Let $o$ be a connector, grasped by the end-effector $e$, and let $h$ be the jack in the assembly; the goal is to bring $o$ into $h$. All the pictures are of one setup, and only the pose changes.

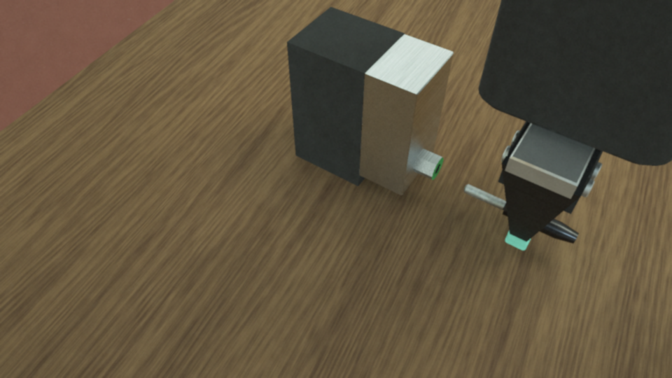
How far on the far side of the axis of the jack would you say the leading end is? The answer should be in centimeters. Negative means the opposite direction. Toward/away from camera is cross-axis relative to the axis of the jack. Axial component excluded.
0.27

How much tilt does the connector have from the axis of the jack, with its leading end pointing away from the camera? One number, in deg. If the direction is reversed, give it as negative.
0

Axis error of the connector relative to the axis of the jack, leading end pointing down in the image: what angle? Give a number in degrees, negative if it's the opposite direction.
0
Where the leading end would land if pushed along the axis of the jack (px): [436, 174]

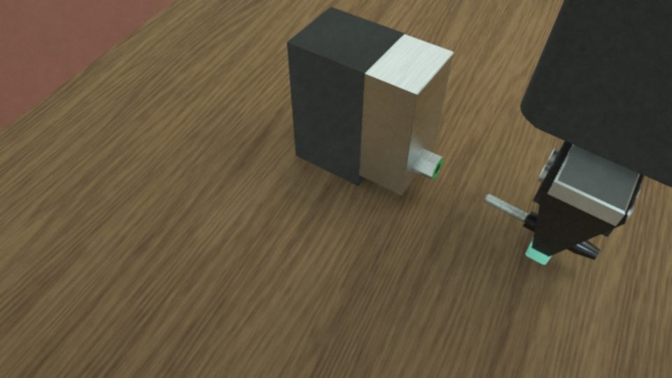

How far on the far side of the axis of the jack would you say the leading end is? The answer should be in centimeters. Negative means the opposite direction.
0.23

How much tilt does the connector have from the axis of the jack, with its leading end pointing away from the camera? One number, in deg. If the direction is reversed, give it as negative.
-2

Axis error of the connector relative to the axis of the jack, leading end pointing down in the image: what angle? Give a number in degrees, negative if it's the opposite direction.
-3
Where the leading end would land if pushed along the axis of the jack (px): [436, 174]

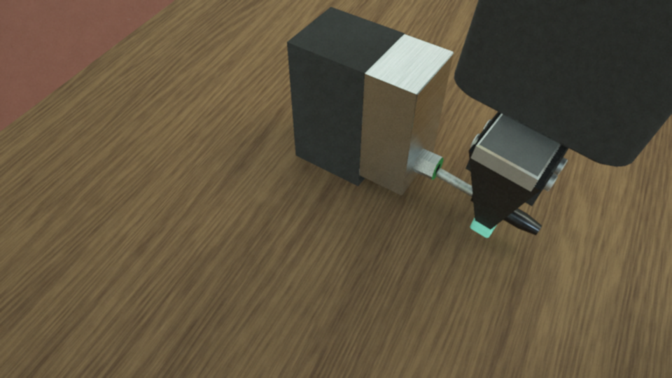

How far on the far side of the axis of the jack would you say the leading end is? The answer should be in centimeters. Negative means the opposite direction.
0.00

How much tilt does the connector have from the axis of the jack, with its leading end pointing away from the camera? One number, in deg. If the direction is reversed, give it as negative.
-2

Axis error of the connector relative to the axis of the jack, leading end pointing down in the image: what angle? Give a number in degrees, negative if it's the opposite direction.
-6
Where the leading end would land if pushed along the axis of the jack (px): [436, 171]

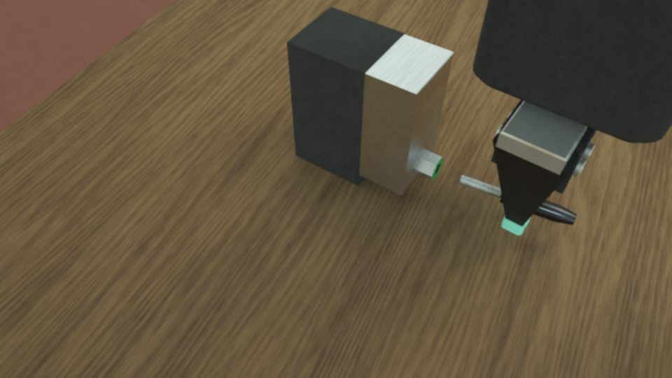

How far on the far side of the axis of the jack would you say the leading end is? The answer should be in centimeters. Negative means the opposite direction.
-0.02

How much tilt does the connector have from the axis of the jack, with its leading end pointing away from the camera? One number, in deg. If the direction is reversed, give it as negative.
-5

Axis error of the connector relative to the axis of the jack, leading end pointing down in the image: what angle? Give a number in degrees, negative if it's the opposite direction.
5
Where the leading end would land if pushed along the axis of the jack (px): [437, 168]

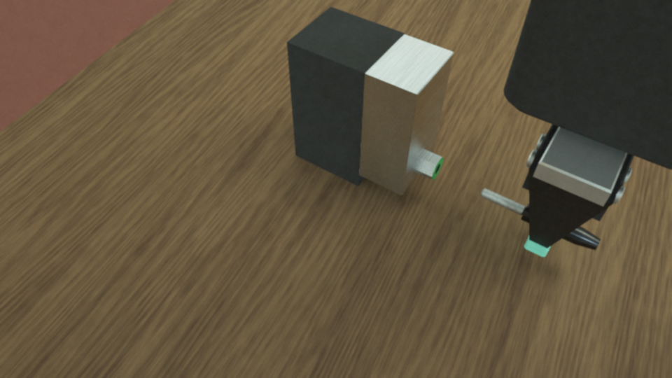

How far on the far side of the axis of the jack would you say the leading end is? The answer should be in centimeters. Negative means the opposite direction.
-0.11

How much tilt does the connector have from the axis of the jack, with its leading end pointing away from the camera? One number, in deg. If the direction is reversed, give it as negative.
0

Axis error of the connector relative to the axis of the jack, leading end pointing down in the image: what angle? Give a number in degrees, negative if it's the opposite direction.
0
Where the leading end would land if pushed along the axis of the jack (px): [435, 171]
